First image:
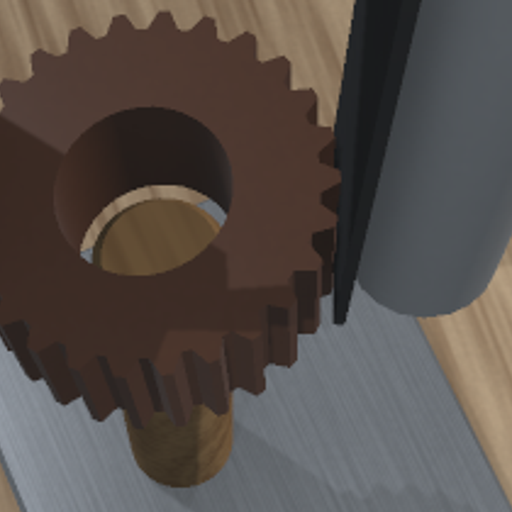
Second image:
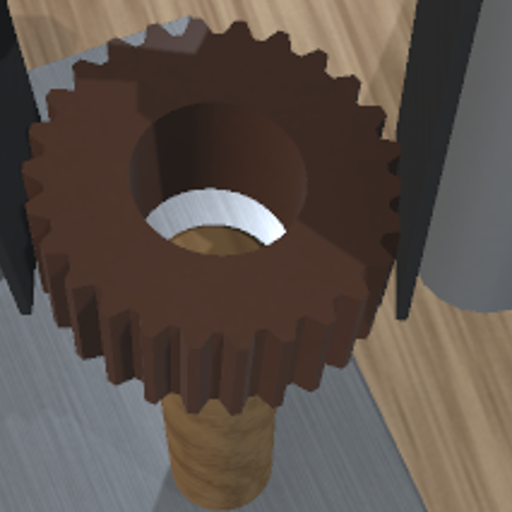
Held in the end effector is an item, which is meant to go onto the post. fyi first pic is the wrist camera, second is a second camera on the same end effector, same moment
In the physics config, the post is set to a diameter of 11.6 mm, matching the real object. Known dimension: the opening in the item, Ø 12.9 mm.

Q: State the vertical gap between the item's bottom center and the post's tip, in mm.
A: 1.1 mm

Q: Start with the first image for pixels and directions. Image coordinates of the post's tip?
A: [160, 255]

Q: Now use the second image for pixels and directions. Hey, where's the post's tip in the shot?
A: [213, 279]

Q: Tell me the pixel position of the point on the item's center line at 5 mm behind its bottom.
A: [216, 214]

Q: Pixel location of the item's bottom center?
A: [214, 258]

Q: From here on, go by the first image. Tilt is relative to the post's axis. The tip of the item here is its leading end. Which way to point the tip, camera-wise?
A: Toward the camera.

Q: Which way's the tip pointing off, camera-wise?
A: Away from the camera.

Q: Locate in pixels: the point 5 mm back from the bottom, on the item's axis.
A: [150, 222]

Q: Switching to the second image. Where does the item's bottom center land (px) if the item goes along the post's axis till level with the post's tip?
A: [214, 266]

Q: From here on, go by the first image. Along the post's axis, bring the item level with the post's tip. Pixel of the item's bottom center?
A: [159, 268]

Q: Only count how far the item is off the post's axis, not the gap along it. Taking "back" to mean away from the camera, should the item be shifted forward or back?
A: back

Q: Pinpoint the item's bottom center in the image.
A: [158, 260]

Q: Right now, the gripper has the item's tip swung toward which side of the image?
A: Right

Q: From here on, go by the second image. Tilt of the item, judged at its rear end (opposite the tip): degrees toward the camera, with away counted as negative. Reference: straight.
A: -2°

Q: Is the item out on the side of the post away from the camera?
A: Yes

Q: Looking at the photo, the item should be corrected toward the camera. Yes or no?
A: Yes
